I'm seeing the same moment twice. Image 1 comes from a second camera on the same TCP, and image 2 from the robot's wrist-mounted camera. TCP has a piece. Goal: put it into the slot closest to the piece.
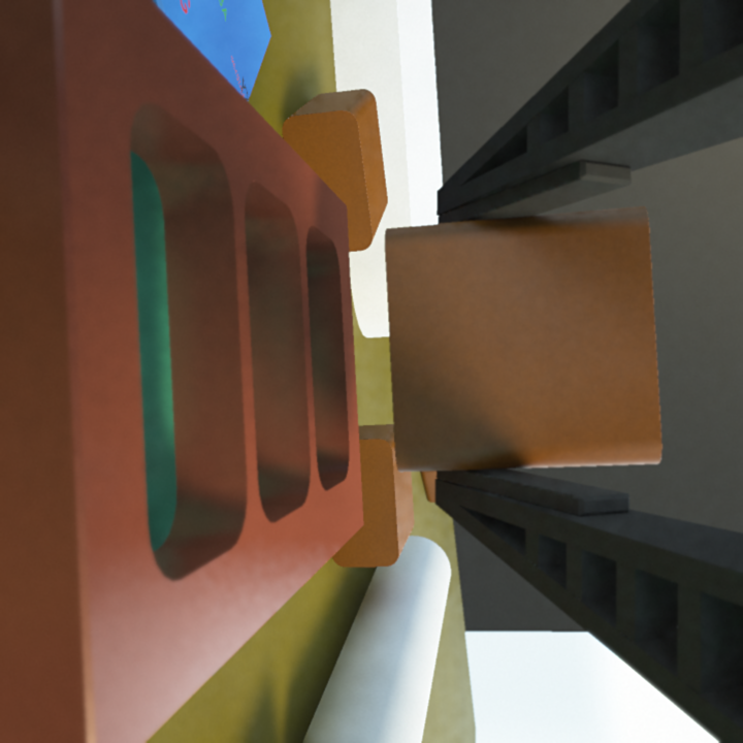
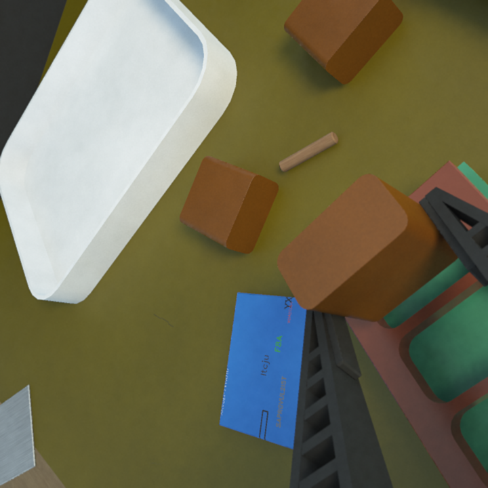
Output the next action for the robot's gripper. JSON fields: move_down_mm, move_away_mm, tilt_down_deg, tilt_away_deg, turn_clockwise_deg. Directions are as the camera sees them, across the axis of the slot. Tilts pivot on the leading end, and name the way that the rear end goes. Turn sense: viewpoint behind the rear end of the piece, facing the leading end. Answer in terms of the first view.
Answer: {"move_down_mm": 0.5, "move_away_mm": 0.7, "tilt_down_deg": 0, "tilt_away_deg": 0, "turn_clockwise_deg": 0}

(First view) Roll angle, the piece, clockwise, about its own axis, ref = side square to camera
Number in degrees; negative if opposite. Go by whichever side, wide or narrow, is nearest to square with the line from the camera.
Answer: +2
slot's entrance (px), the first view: (329, 358)
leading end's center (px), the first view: (398, 351)
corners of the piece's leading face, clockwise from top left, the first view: (383, 223), (401, 245), (412, 461), (396, 475)
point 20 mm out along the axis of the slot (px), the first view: (456, 351)
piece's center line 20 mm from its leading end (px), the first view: (530, 343)
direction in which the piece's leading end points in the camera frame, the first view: [-0.98, 0.05, 0.17]
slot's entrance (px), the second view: (413, 269)
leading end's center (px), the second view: (398, 266)
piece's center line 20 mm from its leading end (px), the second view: (367, 254)
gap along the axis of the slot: 11.2 mm
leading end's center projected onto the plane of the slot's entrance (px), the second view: (413, 272)
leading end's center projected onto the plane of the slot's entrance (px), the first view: (328, 355)

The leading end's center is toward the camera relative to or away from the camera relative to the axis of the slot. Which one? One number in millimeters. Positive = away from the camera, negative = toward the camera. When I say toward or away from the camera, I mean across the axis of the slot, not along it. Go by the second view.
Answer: -0.3
